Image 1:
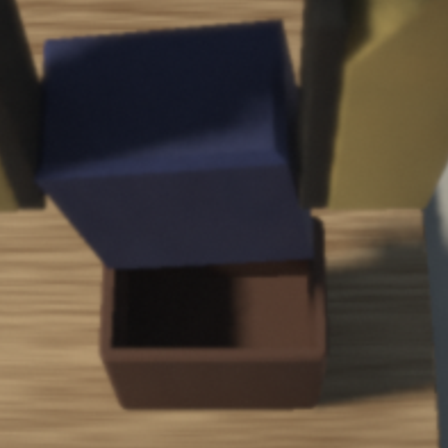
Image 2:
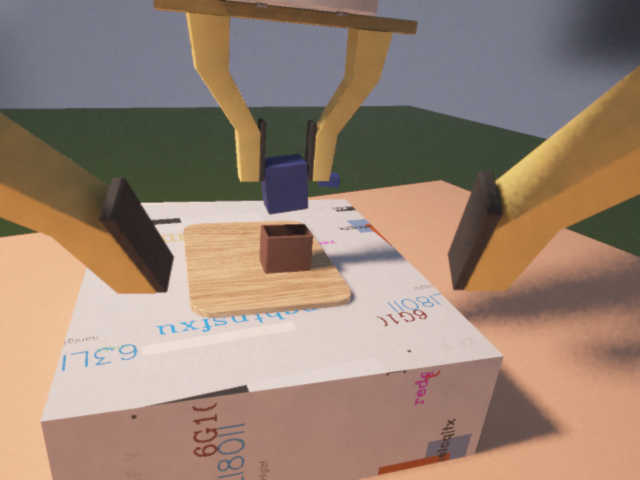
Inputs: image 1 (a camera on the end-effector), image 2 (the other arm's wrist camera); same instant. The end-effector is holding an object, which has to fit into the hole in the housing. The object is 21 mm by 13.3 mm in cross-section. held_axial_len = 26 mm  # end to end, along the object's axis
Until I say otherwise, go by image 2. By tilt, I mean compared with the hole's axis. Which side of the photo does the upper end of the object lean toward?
The left.

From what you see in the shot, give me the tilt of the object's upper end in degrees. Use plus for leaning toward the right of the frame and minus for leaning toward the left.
-6°

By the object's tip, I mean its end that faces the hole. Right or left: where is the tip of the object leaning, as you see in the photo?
right

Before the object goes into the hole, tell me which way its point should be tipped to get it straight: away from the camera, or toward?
Toward

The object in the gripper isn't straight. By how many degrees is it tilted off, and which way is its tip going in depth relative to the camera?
6°, tip away from the camera

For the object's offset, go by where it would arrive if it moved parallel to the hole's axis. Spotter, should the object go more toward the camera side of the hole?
Yes

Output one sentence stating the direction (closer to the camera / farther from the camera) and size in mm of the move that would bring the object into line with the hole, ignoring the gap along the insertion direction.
Move it 4 mm closer to the camera.

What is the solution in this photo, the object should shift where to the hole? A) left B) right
B
